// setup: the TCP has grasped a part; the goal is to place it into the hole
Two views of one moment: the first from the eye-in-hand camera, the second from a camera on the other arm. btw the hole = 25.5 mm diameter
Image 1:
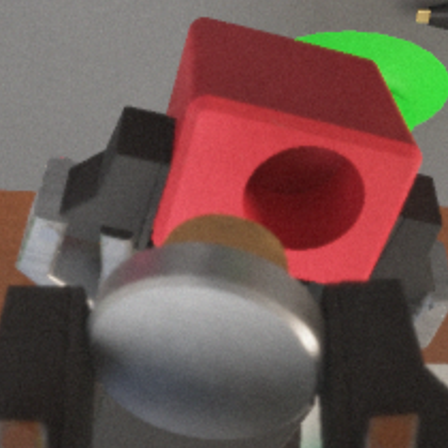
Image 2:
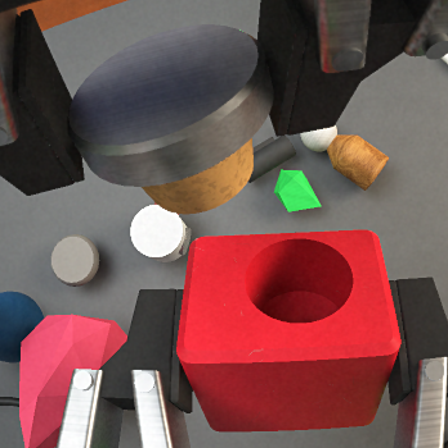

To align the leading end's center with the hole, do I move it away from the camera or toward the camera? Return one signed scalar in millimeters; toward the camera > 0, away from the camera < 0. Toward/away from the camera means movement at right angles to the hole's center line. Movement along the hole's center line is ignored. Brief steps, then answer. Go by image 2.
Image 2: leading end at (200,171), hole at (298,278)
Image 1: leading end at (224,264), hole at (304,200)
Let g be the gap along the axis, d the offset away from image 2's camera, and s the offset to the right in image 2
s ≈ -18.5 mm
In image 2 it looks 20.8 mm out along the axis: 0.62 g + 0.78 d + 0.1 s = 20.8
In image 1 it looks 7.6 mm out along the axis: 0.56 g - 0.76 d + 0.33 s = 7.6
Solving: g = 30.7 mm, d = 4.6 mm
Answer: +4.6

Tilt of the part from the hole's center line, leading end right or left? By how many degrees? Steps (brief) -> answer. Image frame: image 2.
Leading end at (200,171)
20 mm back along its center line: (165,91)
If it were straight, that would be at (184,81)
The difference has a component of 18.7 px left
At about 5.83 px/mm, that's 18.7 / 5.83 = 3.2 mm
Its back end leans asin(3.2 / 20) = 9° that way, so its leading end points right
Answer: right, 9 deg

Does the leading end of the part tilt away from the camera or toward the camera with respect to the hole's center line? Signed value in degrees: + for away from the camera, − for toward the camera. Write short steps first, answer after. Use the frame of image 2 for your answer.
Leading end at (200,171)
20 mm back along its center line: (165,91)
If it were straight, that would be at (184,81)
The difference has a component of 5.5 px toward the camera
At about 2.74 px/mm, that's 5.5 / 2.74 = 2.0 mm
Its back end leans asin(2.0 / 20) = 6° that way, so its leading end points away from the camera
Answer: +6

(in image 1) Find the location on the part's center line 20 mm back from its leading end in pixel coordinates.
(203,354)

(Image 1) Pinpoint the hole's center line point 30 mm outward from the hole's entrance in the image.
(323,295)

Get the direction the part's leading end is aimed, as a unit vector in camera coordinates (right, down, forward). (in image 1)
[0.19, -0.58, 0.79]

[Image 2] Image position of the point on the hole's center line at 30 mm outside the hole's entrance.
(297,179)

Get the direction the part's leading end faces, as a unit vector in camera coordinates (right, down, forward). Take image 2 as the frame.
[0.19, 0.61, 0.77]

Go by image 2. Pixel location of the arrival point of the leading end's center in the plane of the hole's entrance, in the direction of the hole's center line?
(219,271)

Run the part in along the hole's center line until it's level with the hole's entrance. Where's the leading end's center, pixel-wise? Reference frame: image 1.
(219,168)
